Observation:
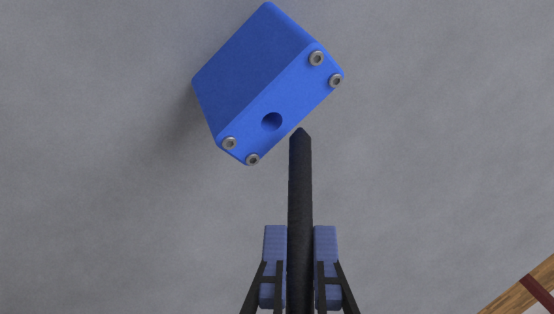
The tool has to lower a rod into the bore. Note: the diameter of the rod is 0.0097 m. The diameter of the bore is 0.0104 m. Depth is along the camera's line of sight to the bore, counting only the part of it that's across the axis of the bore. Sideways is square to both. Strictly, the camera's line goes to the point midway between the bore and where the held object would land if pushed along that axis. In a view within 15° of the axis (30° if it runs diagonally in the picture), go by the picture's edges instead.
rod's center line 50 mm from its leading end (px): (300, 234)

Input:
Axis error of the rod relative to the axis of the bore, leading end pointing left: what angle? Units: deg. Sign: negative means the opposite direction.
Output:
-27.5

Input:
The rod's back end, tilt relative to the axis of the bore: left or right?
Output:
left
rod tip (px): (300, 128)
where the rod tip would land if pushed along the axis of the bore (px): (294, 120)
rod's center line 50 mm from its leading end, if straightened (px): (355, 204)

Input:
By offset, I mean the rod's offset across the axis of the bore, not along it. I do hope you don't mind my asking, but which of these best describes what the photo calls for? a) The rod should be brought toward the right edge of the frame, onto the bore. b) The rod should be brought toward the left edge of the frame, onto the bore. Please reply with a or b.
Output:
b

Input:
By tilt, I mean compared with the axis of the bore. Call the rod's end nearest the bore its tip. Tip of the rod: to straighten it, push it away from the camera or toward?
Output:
Away

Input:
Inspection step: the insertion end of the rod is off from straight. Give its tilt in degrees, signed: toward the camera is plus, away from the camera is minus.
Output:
5.9°
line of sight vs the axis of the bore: 37.8 deg

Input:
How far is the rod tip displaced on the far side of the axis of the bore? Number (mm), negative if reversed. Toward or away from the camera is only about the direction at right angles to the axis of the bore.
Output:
7

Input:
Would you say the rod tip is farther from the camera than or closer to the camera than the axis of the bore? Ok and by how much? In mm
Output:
farther, 7 mm
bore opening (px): (271, 122)
